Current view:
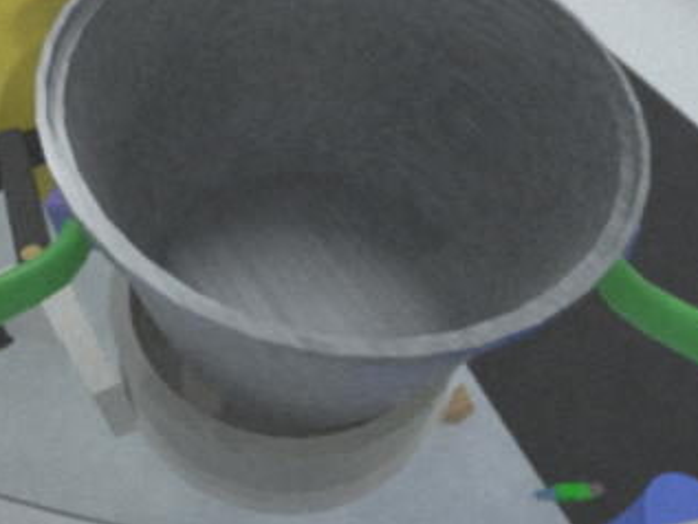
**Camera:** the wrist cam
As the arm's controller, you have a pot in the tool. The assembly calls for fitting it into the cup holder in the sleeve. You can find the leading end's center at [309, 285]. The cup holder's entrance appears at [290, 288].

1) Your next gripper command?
Swing the pot's tail end 2.0° to the left, pivoting on its leading end. Move the pot 3.0 mm to the left. Then slide it straight in.
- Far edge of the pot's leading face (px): [321, 174]
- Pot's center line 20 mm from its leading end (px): [325, 210]
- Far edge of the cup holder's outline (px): [305, 172]
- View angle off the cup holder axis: 32.0°
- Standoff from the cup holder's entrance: 2.7 mm
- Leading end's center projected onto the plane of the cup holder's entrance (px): [308, 294]
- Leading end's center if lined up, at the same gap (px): [290, 279]
